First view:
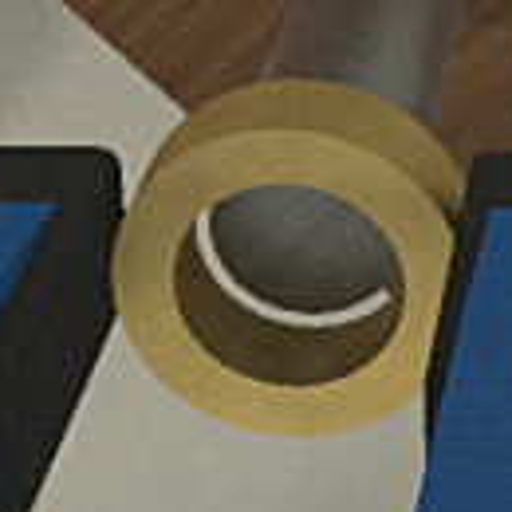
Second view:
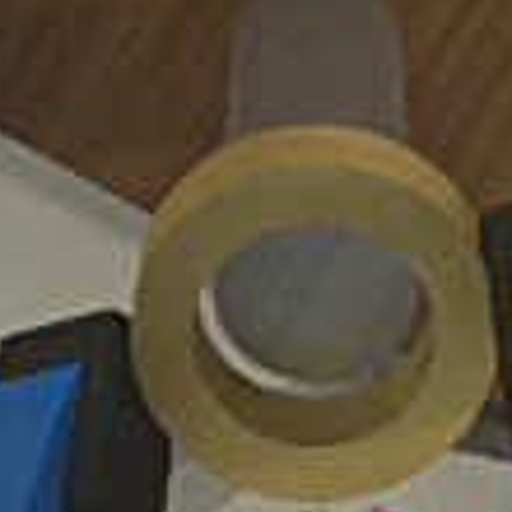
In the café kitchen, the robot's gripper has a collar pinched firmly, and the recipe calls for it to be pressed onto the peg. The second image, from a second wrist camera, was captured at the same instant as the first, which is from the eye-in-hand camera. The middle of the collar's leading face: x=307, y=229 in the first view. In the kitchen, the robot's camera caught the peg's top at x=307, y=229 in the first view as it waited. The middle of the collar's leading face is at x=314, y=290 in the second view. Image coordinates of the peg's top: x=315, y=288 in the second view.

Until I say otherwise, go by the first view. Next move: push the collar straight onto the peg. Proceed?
Yes. It's lined up and straight, so guide it straight on.
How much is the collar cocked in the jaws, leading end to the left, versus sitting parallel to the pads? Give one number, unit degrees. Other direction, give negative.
0
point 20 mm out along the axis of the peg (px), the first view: x=244, y=423
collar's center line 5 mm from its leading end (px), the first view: x=293, y=273
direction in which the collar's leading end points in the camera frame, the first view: [0.01, -0.36, 0.93]
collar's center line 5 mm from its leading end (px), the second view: x=314, y=326
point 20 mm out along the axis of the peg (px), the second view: x=314, y=442
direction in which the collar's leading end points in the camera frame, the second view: [0.01, -0.40, 0.92]
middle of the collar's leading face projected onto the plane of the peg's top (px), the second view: x=314, y=289
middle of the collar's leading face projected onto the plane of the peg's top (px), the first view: x=308, y=228
